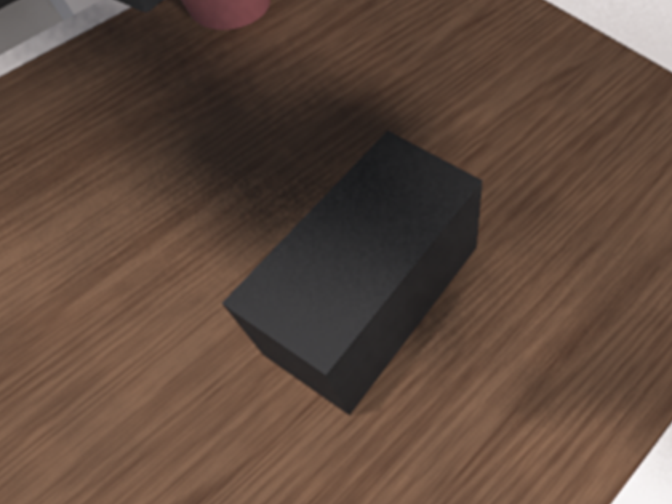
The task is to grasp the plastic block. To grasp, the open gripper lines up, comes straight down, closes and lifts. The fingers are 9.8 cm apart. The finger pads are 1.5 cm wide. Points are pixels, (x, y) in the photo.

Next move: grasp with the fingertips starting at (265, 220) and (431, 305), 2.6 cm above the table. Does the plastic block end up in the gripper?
Yes.
